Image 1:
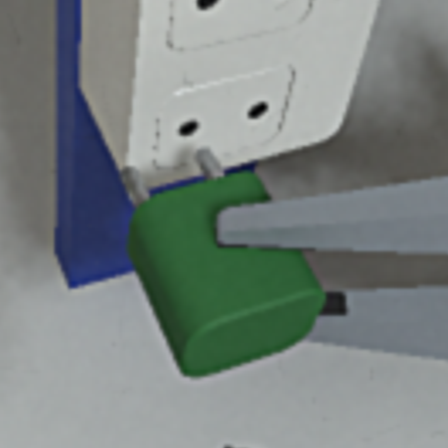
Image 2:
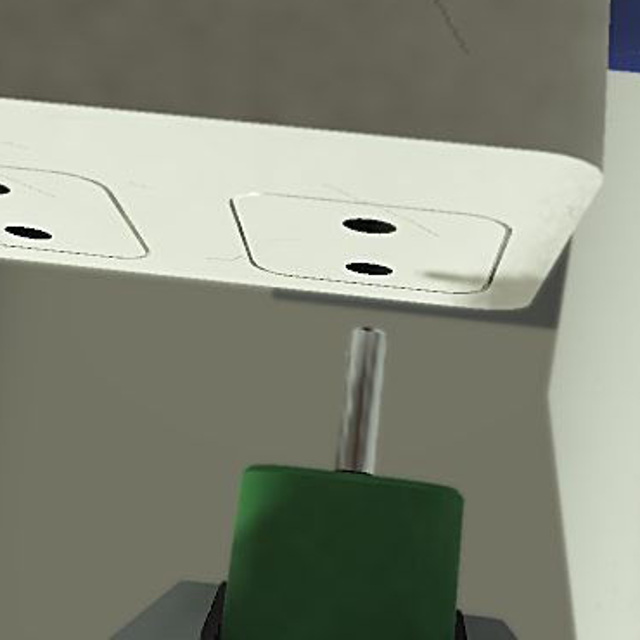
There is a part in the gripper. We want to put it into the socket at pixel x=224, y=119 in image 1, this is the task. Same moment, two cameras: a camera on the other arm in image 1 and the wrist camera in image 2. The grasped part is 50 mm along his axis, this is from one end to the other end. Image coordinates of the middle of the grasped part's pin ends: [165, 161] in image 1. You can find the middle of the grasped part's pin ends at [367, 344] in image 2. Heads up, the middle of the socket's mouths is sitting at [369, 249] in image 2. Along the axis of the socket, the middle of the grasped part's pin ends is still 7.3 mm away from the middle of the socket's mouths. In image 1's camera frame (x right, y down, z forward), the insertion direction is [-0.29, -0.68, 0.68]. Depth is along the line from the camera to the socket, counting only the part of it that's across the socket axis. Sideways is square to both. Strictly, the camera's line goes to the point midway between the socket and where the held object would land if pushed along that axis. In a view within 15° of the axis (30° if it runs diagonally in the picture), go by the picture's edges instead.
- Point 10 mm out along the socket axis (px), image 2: [359, 338]
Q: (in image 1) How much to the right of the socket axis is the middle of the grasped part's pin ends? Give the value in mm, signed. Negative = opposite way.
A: -17
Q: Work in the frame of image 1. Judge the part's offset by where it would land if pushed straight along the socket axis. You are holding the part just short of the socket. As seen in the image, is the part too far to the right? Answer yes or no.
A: No
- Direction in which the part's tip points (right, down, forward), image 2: [0.11, -0.93, 0.35]
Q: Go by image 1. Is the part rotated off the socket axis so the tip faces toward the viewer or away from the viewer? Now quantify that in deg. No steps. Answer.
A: 0.0 deg
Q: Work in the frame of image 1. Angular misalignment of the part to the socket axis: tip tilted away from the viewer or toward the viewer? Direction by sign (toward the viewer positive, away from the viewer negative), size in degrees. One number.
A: 0.0
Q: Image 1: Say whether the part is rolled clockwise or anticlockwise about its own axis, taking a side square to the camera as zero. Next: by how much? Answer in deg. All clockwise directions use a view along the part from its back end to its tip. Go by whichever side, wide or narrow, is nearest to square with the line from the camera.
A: Clockwise, 22.7 deg
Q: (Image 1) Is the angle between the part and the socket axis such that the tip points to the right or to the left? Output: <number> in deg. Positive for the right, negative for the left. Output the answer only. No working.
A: 0.0
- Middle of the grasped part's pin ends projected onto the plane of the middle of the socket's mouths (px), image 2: [373, 286]
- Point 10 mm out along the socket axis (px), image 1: [241, 149]
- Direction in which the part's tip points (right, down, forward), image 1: [-0.29, -0.68, 0.68]
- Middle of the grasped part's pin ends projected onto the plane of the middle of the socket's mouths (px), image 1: [153, 138]
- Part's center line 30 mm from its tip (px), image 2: [340, 606]
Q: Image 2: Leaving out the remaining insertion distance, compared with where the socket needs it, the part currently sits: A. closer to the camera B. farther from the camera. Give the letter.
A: B
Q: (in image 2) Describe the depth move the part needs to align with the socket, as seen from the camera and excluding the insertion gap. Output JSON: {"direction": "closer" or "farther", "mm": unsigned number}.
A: {"direction": "closer", "mm": 19}
